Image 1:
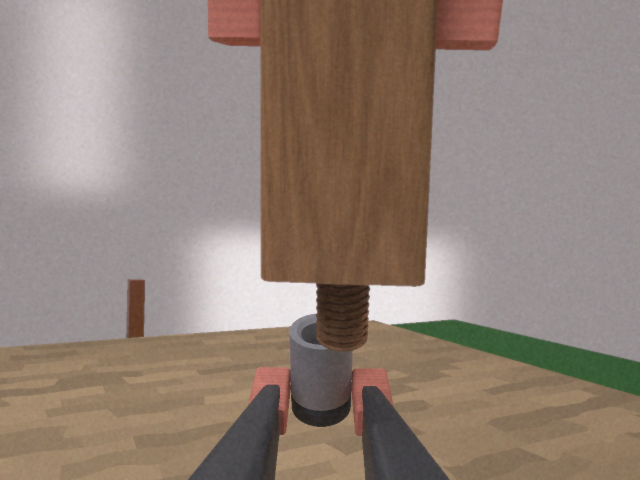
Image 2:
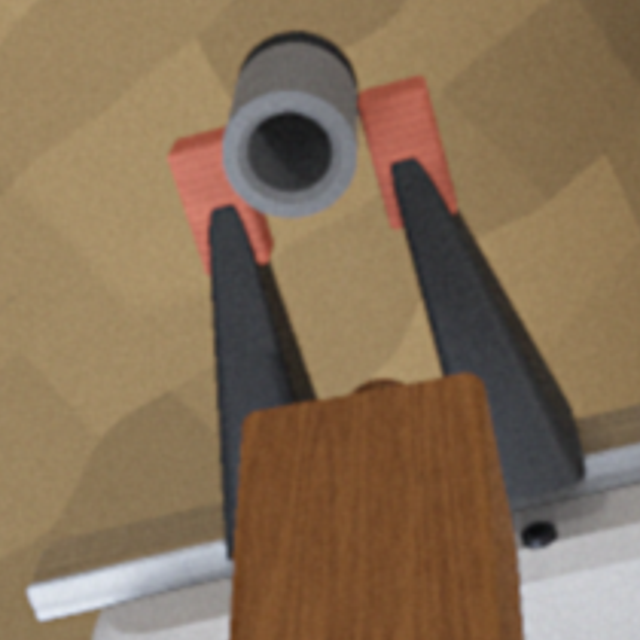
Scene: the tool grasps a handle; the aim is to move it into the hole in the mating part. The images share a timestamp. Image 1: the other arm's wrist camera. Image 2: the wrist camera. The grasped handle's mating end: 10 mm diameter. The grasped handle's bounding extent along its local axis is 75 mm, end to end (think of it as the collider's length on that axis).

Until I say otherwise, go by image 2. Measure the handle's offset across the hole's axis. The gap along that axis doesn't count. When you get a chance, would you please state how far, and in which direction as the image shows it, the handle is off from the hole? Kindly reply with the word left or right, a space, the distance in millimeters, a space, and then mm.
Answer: right 12.3 mm
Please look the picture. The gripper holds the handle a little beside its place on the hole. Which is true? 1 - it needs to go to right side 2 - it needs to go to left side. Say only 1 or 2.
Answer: 2
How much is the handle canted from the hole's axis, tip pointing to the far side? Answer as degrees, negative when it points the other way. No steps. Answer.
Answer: 1
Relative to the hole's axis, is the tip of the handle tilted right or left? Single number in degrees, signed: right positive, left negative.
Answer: 0
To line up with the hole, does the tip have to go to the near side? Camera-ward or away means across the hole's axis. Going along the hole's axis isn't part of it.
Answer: yes
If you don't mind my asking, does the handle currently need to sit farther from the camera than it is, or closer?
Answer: closer
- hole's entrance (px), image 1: [321, 330]
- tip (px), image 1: [341, 337]
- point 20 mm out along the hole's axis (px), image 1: [321, 258]
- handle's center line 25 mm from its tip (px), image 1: [344, 212]
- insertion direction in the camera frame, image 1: [0.00, 0.91, 0.41]
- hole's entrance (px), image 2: [289, 155]
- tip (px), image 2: [383, 412]
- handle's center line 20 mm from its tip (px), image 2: [384, 506]
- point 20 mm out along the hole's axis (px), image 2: [281, 224]
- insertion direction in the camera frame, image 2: [0.00, -0.46, 0.89]
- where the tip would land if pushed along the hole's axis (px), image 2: [382, 344]
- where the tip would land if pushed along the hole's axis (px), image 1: [340, 407]
